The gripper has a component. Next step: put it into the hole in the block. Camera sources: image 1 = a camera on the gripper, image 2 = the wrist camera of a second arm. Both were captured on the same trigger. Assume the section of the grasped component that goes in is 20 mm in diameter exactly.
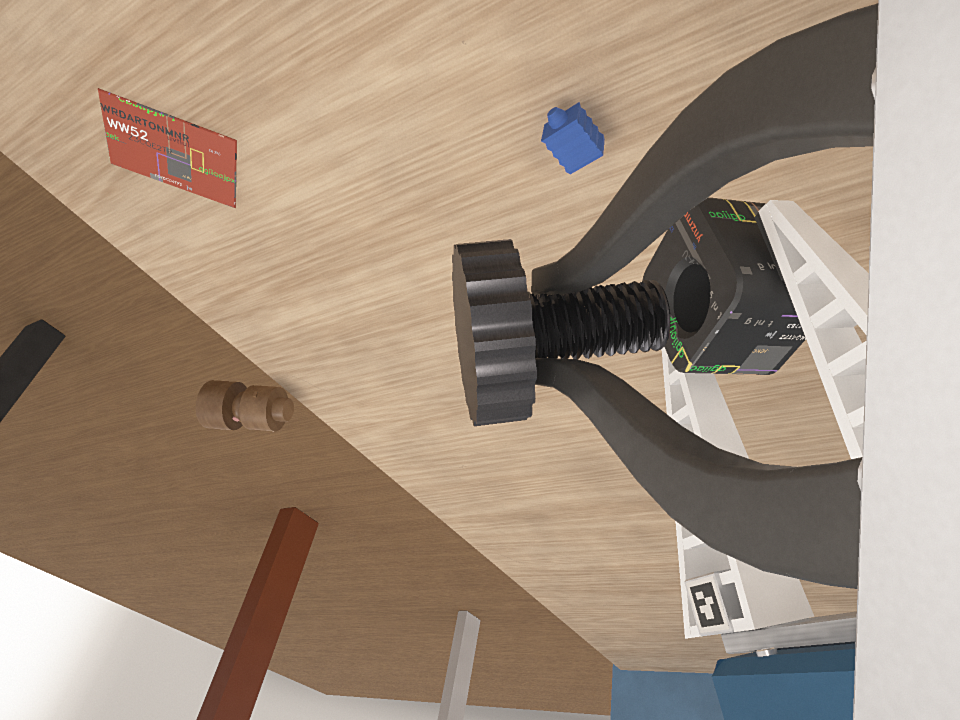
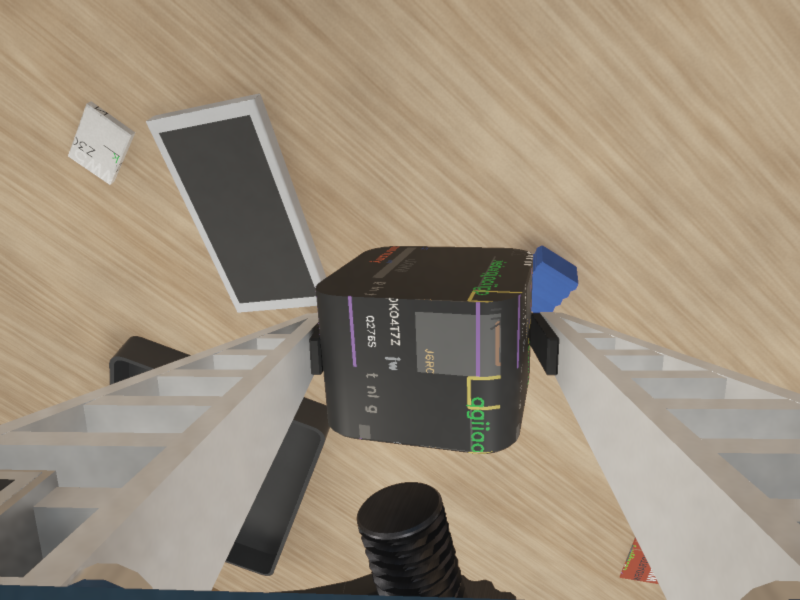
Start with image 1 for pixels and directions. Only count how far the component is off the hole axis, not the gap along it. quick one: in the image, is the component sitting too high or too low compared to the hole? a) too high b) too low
b

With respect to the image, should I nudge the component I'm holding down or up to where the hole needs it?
up

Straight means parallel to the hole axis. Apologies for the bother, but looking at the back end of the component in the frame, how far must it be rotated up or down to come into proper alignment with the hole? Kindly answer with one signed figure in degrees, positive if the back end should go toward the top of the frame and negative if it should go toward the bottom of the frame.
+9°

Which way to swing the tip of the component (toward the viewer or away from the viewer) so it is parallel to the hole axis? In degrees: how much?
Away, 7 degrees

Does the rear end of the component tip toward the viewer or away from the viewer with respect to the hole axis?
Away

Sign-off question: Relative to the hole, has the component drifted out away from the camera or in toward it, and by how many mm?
In toward the camera, 13.9 mm

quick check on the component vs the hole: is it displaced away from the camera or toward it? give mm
toward the camera, 13.9 mm
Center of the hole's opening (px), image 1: (686, 297)
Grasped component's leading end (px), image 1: (656, 315)
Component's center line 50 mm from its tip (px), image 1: (475, 334)
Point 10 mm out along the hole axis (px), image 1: (656, 296)
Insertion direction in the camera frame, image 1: [0.96, 0.03, 0.26]
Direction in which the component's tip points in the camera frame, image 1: [0.99, -0.11, 0.12]
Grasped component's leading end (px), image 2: (398, 505)
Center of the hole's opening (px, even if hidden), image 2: (436, 408)
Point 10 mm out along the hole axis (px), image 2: (437, 446)
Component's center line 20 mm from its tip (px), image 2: (418, 581)
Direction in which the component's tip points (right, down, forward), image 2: [-0.23, -0.94, -0.24]
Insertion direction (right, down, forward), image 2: [-0.05, -0.95, -0.31]
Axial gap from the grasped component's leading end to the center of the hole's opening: 17.3 mm
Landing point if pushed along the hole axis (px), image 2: (394, 436)
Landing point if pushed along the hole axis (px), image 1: (712, 317)

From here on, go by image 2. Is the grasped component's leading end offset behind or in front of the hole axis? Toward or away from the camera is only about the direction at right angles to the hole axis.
In front

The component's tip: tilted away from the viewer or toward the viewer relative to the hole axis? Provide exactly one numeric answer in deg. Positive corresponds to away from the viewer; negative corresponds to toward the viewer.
4

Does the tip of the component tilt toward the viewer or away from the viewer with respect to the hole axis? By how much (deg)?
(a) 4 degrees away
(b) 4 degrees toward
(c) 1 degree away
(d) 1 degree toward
a
